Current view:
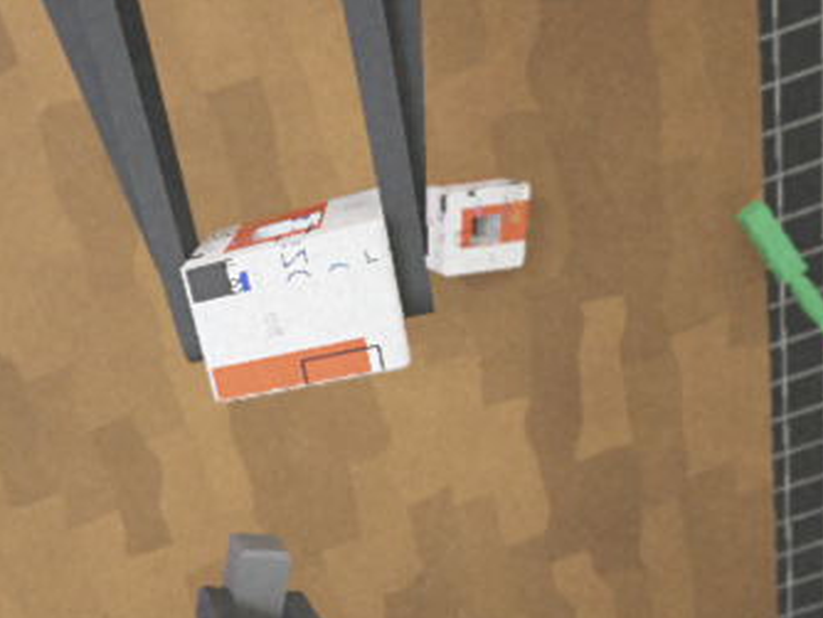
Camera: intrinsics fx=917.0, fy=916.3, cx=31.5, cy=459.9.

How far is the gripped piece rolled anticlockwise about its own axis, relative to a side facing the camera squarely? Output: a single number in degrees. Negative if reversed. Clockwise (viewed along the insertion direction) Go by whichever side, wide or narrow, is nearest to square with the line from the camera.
-7
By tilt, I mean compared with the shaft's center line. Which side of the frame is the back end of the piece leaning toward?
Left
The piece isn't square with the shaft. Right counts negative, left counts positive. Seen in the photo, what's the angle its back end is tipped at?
20°
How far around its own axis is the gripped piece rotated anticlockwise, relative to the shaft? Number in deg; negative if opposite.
-20
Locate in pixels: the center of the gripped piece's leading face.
(314, 356)
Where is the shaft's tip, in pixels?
(260, 542)
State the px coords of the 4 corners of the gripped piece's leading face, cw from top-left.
(239, 347), (406, 312), (410, 366), (215, 403)
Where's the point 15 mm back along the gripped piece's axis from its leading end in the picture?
(293, 260)
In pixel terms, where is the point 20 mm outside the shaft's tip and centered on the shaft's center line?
(278, 425)
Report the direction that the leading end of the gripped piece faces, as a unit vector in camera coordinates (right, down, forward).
[0.31, 0.90, 0.31]
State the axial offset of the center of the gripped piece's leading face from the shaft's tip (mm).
31.3 mm
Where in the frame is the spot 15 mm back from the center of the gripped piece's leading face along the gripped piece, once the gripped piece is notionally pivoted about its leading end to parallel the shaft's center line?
(331, 256)
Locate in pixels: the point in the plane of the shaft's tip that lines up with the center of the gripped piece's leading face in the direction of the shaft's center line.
(283, 543)
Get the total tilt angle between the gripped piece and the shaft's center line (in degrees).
21°
